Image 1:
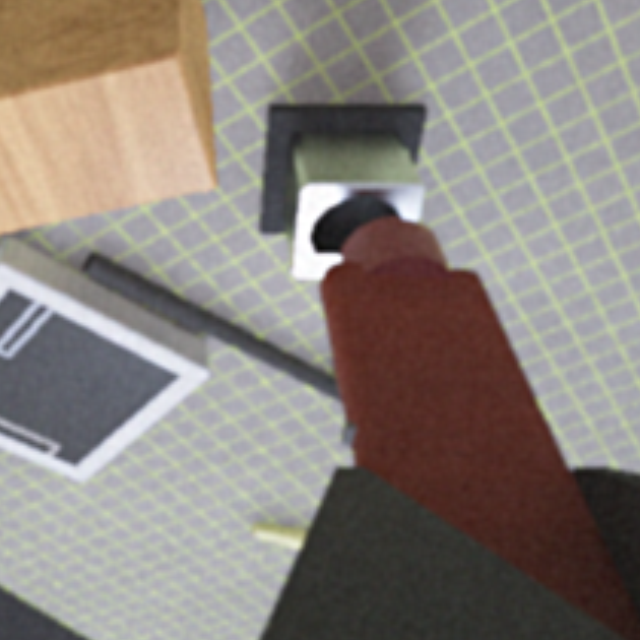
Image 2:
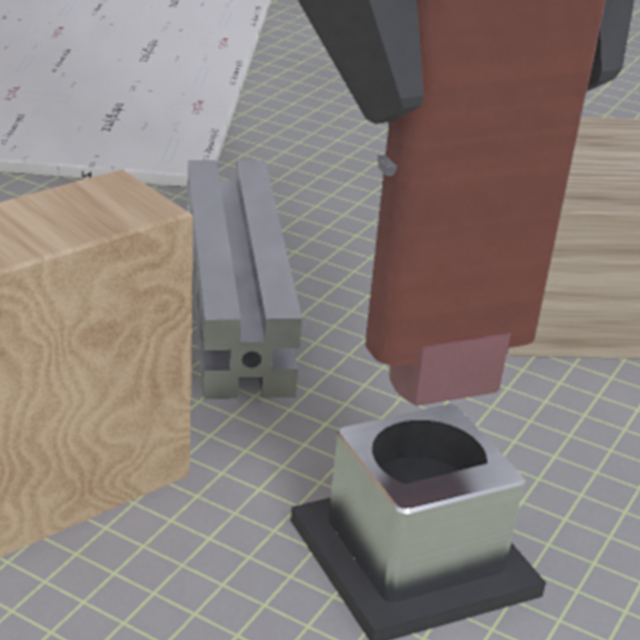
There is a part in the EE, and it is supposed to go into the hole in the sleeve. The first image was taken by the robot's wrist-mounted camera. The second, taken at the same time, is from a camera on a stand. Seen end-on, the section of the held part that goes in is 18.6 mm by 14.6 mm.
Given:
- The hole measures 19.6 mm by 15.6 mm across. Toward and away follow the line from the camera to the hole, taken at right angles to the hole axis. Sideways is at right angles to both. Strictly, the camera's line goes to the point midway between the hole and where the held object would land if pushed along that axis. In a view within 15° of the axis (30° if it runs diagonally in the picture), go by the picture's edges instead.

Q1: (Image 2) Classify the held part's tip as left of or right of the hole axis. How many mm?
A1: Right, 0.4 mm

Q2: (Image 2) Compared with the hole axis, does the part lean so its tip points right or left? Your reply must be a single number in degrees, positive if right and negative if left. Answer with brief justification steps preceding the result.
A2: Tip at (443, 382)
50 mm back along its center line: (489, 94)
If it were straight, that would be at (491, 95)
The difference has a component of 2.6 px left
At about 7.12 px/mm, that's 2.6 / 7.12 = 0.4 mm
Its tail end leans asin(0.4 / 50) = 0° that way
=> 0

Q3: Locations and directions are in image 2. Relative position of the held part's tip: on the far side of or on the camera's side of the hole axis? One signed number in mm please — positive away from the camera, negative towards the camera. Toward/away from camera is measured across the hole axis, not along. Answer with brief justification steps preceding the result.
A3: Image 2: tip at (443, 382), hole at (429, 453)
Image 1: tip at (389, 253), hole at (356, 234)
Let g be the gap along the axis, d the offset away from image 2's camera, and s the offset to the right in image 2
s ≈ 0.4 mm
In image 2 it looks 12.2 mm out along the axis: 0.8 g + 0.6 d = 12.2
In image 1 it looks 5.1 mm out along the axis: 0.66 g - 0.43 d + 0.62 s = 5.1
Solving: g = 11.0 mm, d = 5.6 mm
=> 5.6

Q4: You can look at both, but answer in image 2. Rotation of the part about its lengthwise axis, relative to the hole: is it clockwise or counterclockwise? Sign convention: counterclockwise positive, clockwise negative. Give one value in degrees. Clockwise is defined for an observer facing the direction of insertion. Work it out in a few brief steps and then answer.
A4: Across its tip, its midline runs from (395, 390) to (490, 375)
Matched to the hole, that would run from (397, 393) to (488, 372)
So it's rolled about 5° clockwise
=> -5

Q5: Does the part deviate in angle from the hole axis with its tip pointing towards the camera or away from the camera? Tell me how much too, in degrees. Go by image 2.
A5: 0°
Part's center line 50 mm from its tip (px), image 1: (469, 497)
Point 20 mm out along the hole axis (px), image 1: (376, 304)
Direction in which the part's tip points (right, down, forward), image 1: [0.01, -0.58, 0.82]
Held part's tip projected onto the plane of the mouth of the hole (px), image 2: (434, 435)
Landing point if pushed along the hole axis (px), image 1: (376, 217)
